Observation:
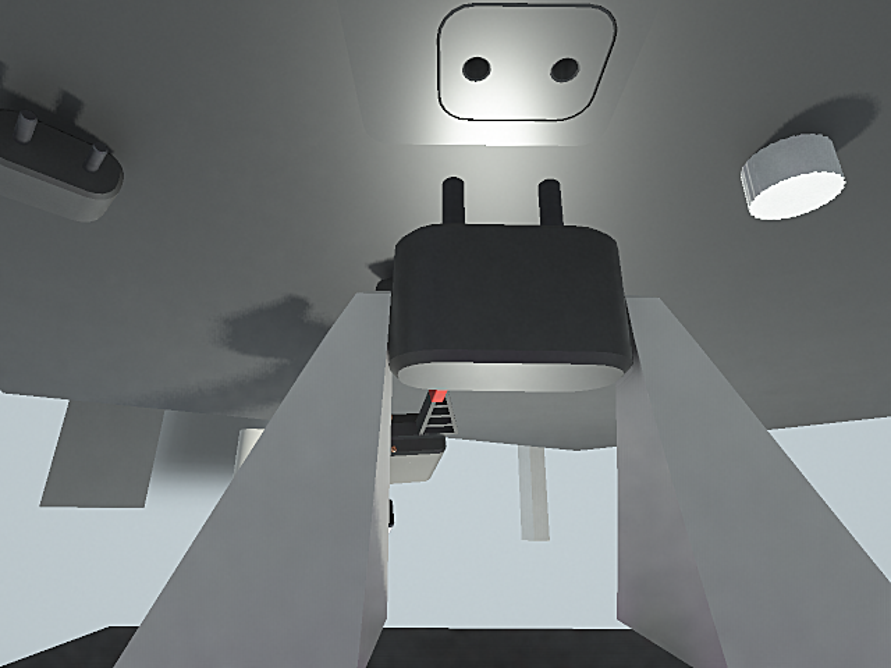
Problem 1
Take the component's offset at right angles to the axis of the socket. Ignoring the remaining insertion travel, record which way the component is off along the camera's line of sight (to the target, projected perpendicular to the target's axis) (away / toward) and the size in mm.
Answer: Away, 1.1 mm

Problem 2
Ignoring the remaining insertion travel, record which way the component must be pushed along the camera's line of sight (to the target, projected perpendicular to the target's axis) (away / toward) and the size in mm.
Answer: Toward, 1.1 mm

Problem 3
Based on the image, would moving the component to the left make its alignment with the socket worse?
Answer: Yes

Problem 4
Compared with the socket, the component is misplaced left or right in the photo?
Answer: Left

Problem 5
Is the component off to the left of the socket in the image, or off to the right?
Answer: It's off to the left.
